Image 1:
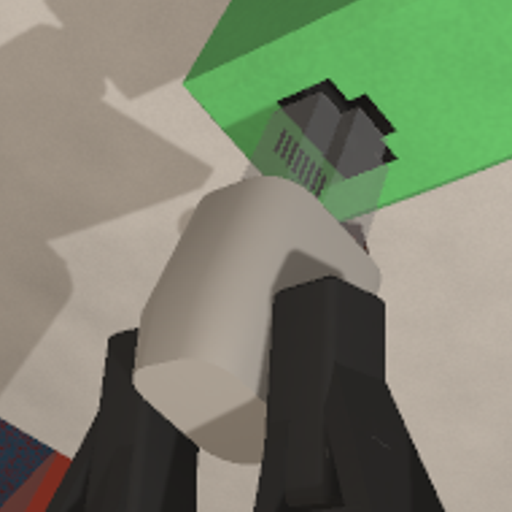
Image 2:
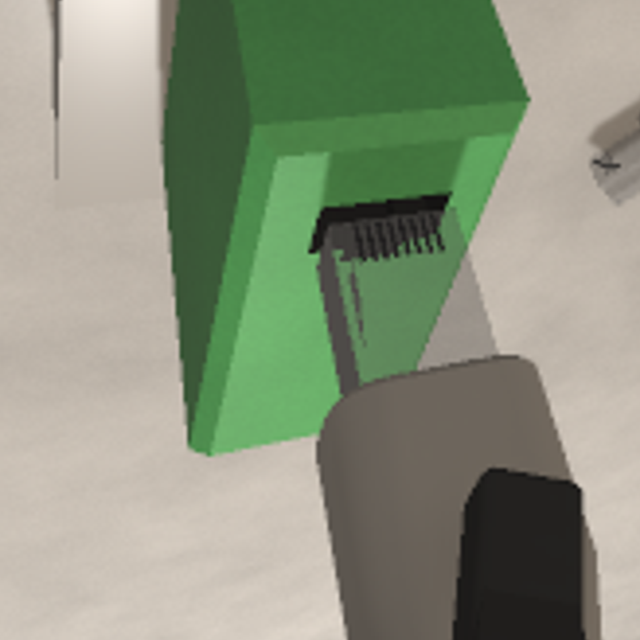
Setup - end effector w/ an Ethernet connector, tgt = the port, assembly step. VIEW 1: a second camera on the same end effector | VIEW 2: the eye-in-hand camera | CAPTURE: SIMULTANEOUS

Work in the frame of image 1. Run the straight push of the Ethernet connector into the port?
Yes. It's lined up and straight, so push it straight in.
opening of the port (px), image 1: [337, 130]
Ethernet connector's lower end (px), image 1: [331, 139]
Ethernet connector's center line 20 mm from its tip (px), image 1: [274, 281]
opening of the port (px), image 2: [380, 222]
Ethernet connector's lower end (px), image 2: [385, 236]
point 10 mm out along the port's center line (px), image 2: [405, 327]
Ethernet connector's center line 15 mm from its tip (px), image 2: [426, 402]
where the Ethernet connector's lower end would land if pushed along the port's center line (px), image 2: [382, 221]
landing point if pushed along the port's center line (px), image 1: [335, 130]
